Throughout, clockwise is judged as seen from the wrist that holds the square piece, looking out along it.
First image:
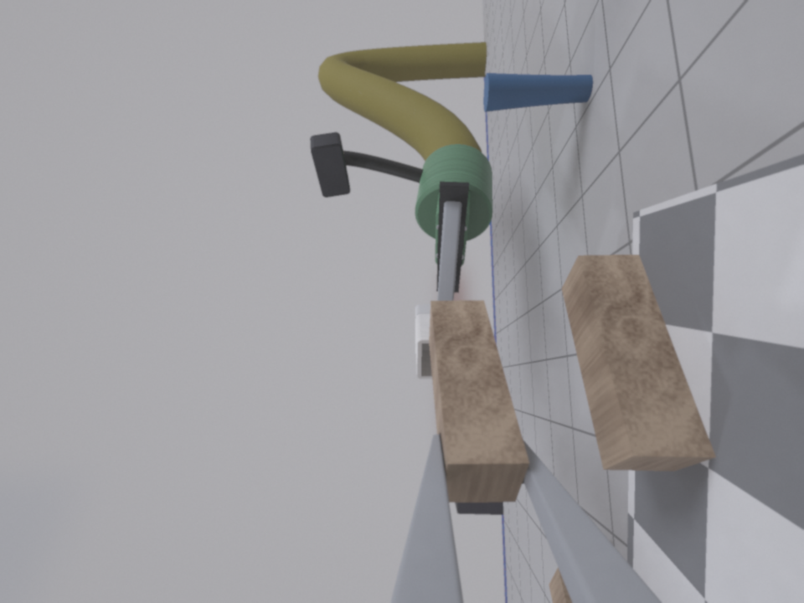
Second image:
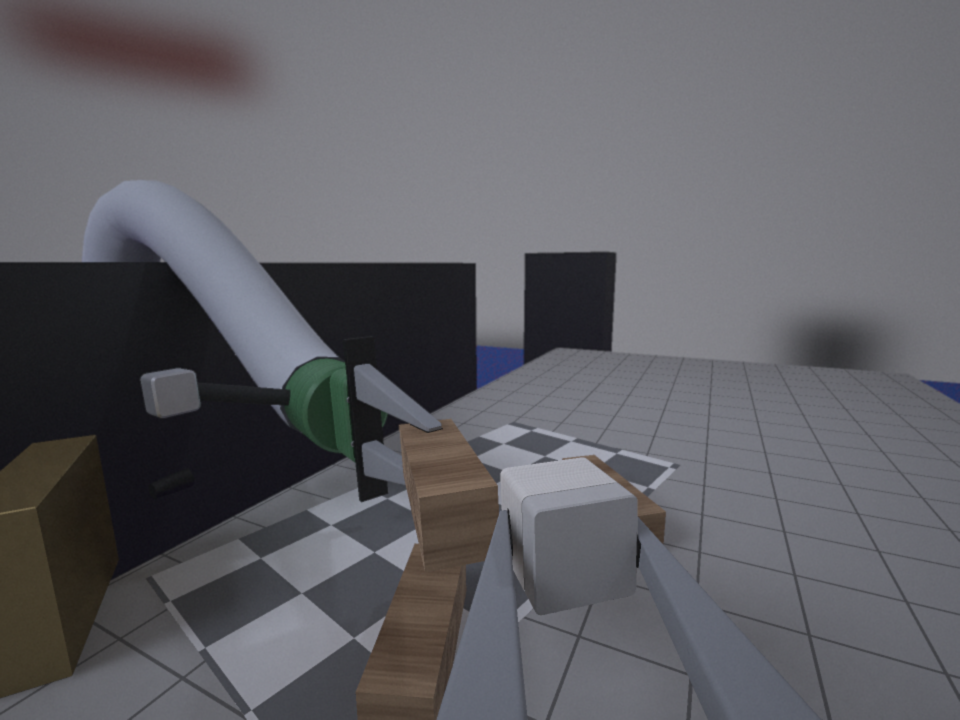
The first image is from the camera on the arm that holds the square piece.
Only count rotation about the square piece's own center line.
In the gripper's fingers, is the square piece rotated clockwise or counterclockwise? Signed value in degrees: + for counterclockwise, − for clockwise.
0.0
